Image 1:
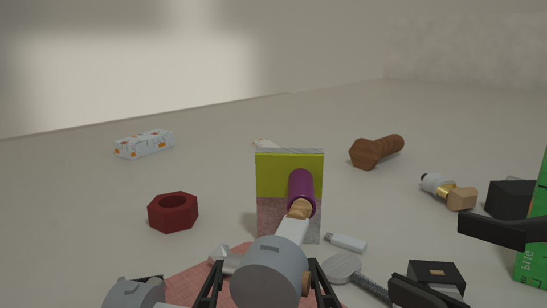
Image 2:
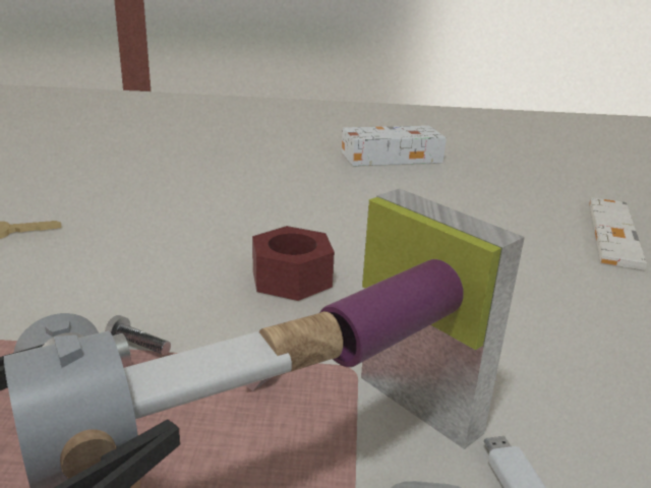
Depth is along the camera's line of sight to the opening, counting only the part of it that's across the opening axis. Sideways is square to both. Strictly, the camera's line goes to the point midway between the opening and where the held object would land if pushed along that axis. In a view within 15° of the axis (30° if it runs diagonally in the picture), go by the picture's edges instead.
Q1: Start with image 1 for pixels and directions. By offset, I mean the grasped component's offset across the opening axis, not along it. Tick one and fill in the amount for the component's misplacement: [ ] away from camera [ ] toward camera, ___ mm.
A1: Toward camera, 2 mm
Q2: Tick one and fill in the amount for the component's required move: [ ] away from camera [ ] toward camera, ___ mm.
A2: Away from camera, 2 mm
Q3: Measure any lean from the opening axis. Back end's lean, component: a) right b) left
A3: b
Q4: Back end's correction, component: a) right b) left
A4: a
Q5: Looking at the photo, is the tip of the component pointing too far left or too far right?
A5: It's pointing too far right.
